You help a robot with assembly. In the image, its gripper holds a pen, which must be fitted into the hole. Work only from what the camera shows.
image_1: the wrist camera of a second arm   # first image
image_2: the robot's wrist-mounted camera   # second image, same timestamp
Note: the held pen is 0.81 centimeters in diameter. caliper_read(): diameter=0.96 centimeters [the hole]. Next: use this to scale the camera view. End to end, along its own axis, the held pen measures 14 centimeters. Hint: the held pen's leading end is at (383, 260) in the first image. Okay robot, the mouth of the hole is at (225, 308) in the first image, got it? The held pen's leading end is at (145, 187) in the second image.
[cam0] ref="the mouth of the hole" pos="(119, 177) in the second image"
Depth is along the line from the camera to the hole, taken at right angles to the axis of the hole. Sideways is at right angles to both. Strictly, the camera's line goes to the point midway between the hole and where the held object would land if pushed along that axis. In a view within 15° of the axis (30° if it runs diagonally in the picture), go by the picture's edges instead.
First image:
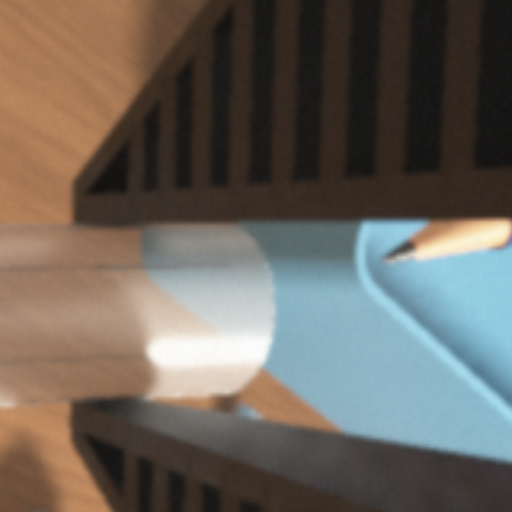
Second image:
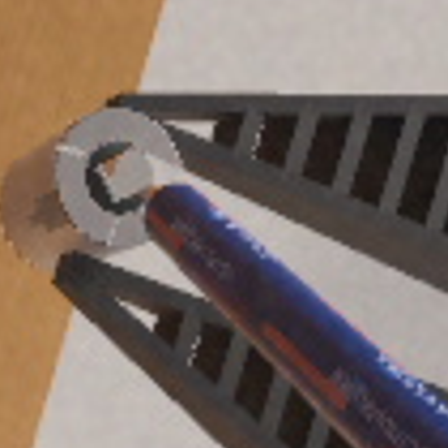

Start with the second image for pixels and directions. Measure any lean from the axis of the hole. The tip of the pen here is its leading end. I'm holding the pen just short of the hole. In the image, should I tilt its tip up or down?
Down
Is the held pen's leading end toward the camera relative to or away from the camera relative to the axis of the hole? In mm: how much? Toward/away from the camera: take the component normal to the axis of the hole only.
Toward, 4 mm
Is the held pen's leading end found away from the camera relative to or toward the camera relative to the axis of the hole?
Toward
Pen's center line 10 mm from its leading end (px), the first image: (456, 230)
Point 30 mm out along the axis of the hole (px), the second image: (184, 145)
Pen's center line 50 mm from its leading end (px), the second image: (266, 301)
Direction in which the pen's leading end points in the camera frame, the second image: [-0.31, -0.47, 0.83]
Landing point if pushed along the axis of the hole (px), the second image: (100, 208)
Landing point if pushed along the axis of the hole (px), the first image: (219, 263)
